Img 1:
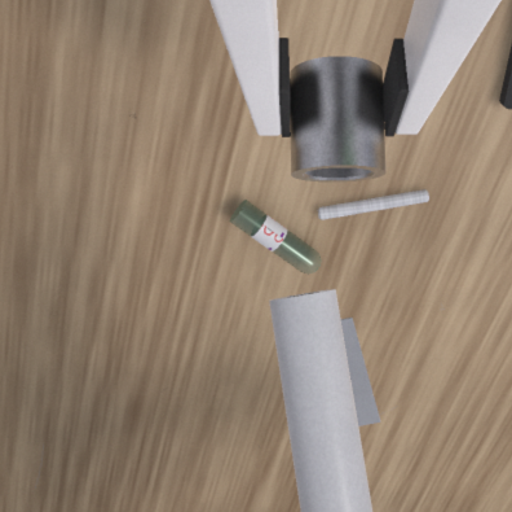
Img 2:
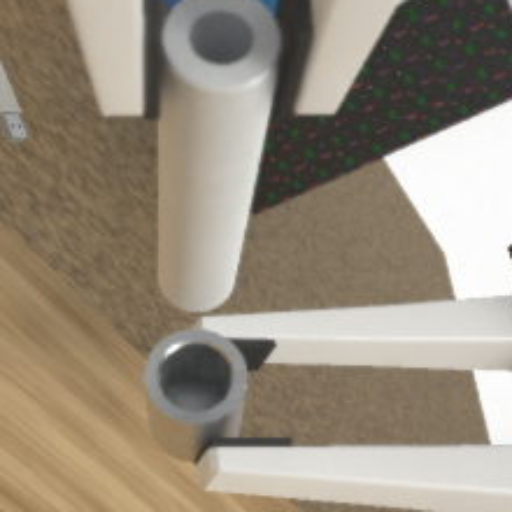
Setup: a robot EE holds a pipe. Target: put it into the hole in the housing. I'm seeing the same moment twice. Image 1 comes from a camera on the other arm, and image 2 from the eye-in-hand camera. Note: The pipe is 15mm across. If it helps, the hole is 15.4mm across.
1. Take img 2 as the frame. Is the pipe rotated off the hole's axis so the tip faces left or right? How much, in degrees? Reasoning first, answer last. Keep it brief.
Tip at (196, 275)
50 mm back along its center line: (209, 149)
If it were straight, that would be at (199, 109)
The difference has a component of 10.5 px right
At about 6.73 px/mm, that's 10.5 / 6.73 = 1.6 mm
Its back end leans asin(1.6 / 50) = 2° that way, so its tip points left
Final answer: Left, 2°
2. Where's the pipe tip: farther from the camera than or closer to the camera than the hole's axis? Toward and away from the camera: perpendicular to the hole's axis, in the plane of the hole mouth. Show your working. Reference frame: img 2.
Img 2: tip at (196, 275), hole at (195, 374)
Img 1: tip at (302, 294), hole at (338, 174)
Let g be the gap along the axis, d the offset away from img 2's camera, and s the offset to the right in img 2
s ≈ -0.4 mm
In img 2 it looks 19.0 mm out along the axis: 0.41 g + 0.91 d = 19.0
In img 1 it looks 26.5 mm out along the axis: 0.98 g - 0.04 d - 0.17 s = 26.5
Solving: g = 27.3 mm, d = 8.6 mm
Final answer: Farther
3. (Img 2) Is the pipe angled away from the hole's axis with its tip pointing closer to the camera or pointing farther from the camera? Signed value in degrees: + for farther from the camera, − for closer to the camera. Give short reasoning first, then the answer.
Tip at (196, 275)
50 mm back along its center line: (209, 149)
If it were straight, that would be at (199, 109)
The difference has a component of 37.7 px closer to the camera
At about 5.29 px/mm, that's 37.7 / 5.29 = 7.1 mm
Its back end leans asin(7.1 / 50) = 8° that way, so its tip points farther from the camera
Final answer: 8
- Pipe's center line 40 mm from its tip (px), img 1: (332, 483)
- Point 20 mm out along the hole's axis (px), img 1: (340, 261)
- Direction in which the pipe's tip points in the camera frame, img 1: [-0.16, -0.98, 0.13]
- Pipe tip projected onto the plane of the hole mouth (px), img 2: (194, 338)
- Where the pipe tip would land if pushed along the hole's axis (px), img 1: (300, 174)
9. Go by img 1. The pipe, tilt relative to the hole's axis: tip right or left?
Left
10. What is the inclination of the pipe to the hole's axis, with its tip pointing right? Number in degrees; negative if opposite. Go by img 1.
-8
